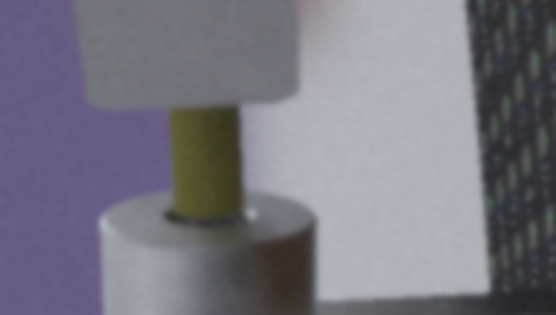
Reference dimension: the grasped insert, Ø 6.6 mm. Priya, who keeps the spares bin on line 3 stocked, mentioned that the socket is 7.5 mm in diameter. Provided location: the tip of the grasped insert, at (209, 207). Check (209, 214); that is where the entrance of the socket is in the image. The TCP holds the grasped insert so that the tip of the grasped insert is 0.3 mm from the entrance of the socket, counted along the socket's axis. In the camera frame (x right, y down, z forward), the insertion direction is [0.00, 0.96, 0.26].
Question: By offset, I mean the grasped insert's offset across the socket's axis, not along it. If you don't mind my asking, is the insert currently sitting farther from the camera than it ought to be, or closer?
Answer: farther

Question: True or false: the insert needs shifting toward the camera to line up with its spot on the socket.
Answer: True
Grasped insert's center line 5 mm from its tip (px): (206, 154)
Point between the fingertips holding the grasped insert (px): (199, 86)
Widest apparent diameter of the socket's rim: 82 px
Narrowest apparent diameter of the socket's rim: 22 px
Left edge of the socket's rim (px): (167, 215)
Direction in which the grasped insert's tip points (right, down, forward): [0.04, 0.96, 0.28]
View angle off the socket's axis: 74°
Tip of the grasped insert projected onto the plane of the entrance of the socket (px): (209, 210)
